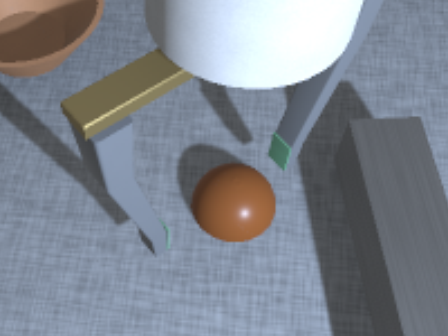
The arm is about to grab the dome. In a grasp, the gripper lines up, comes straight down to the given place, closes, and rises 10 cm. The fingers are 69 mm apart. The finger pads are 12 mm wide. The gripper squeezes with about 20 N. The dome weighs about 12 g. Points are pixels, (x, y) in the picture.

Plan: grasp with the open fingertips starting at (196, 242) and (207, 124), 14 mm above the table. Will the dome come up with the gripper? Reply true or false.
false
